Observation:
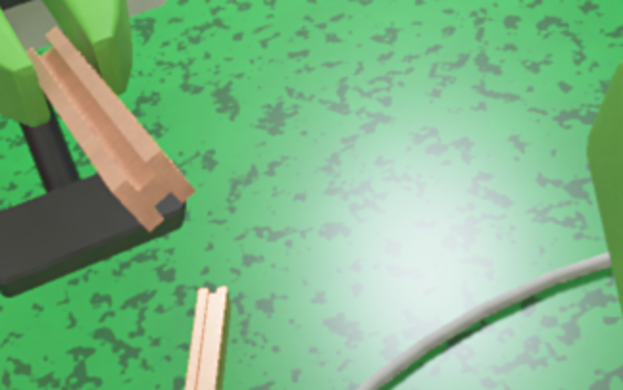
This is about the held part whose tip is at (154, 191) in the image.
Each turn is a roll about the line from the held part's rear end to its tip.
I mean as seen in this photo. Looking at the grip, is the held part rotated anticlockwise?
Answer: yes

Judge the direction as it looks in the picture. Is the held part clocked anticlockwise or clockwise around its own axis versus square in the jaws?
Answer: anticlockwise

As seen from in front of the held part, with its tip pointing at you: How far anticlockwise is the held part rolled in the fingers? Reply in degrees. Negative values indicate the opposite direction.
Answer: 22.3
